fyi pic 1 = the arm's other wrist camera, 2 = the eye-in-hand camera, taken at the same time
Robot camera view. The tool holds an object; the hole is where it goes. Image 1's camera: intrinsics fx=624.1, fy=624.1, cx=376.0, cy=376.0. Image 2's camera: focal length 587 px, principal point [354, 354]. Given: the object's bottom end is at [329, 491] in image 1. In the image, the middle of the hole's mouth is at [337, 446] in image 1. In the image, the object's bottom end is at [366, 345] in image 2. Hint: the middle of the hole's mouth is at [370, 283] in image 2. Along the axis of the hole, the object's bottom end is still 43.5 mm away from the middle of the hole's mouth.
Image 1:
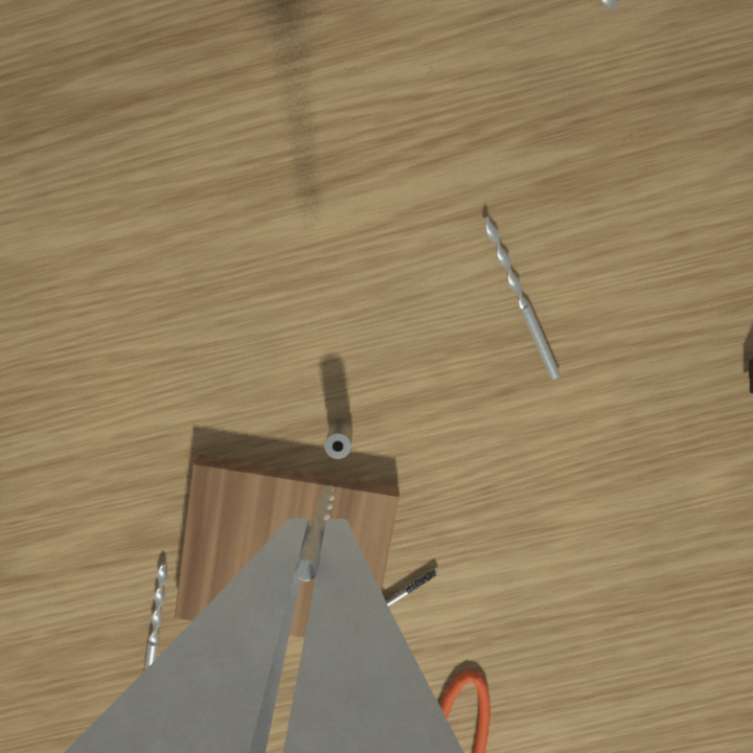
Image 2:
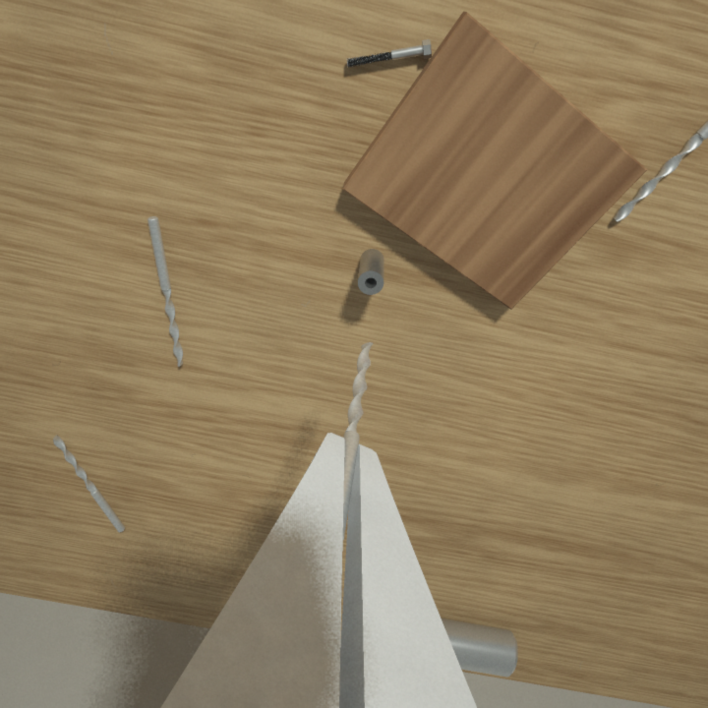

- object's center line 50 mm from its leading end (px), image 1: [313, 545]
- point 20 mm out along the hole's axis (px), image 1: [334, 464]
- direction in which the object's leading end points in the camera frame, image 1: [-0.01, -0.04, 1.00]
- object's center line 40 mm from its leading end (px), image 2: [349, 447]
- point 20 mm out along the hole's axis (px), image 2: [369, 308]
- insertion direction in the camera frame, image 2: [0.05, -0.52, 0.85]
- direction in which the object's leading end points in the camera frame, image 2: [0.12, -0.63, 0.77]
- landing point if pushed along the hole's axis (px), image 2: [370, 283]
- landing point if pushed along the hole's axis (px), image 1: [337, 446]
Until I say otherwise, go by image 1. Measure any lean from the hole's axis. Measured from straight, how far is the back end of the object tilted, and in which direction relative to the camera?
9°, toward the camera
